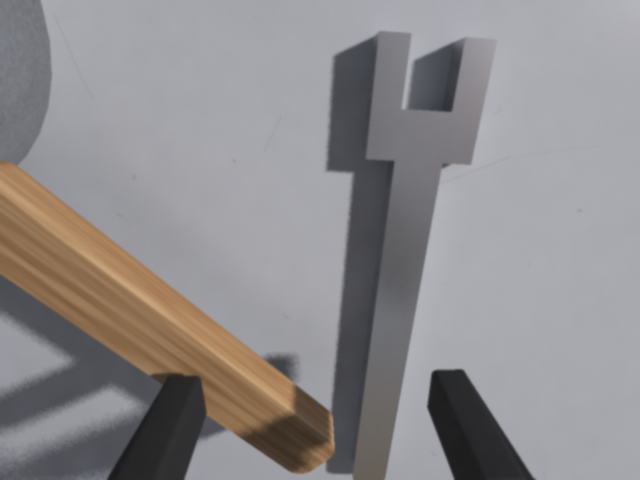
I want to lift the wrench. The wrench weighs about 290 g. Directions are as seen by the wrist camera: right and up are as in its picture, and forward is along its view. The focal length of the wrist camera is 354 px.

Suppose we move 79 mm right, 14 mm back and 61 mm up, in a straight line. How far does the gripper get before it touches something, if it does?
All the way
